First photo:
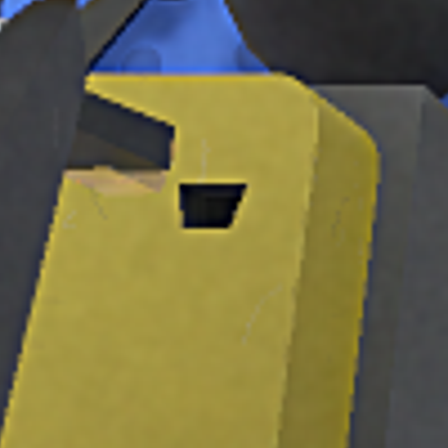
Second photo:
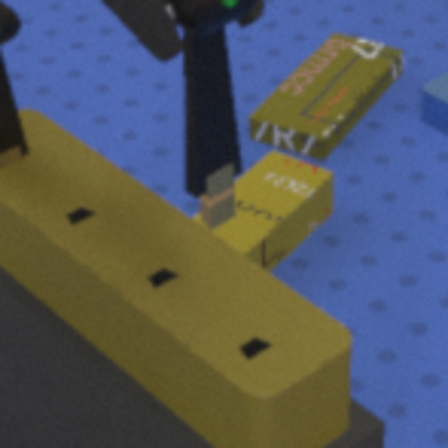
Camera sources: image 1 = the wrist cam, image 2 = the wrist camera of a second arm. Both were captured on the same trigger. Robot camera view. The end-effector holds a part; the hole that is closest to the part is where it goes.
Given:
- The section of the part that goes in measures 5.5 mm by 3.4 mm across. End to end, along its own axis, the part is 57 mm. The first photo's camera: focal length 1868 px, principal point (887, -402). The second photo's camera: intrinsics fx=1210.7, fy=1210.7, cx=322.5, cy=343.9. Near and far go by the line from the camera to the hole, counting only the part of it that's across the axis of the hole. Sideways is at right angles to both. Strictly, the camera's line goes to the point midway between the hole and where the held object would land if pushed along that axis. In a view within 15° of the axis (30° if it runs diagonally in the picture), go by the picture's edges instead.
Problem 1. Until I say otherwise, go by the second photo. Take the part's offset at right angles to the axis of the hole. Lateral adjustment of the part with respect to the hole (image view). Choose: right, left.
Right

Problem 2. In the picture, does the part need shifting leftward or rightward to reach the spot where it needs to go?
It needs shifting rightward.

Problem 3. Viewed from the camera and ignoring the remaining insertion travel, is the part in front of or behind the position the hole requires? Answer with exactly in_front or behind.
in_front
